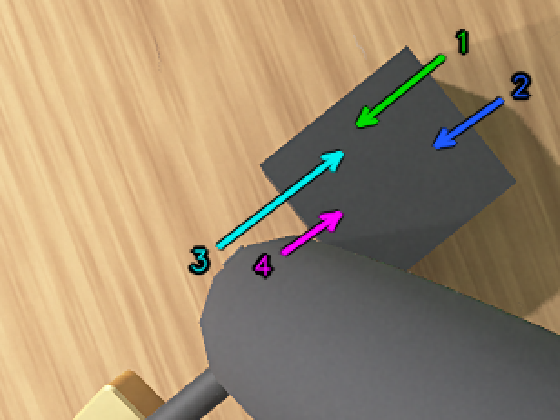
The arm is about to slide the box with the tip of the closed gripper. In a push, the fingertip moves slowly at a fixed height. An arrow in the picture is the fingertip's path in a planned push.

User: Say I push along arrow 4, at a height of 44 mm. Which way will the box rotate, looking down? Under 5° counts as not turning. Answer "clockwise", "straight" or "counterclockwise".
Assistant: straight
